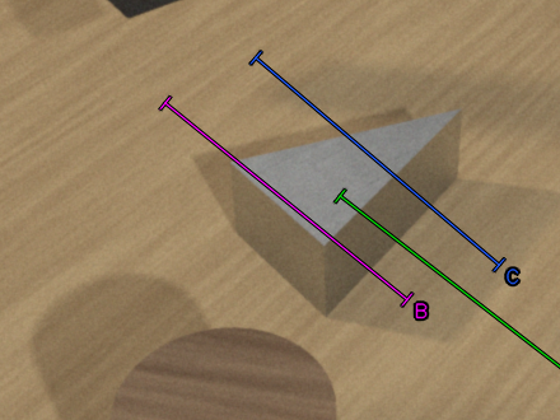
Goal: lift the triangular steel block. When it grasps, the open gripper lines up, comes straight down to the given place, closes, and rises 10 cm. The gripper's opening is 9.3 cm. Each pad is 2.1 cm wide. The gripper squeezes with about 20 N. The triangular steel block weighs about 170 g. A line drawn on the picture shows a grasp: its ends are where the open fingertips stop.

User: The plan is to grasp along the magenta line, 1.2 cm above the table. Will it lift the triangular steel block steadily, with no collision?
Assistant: Yes.
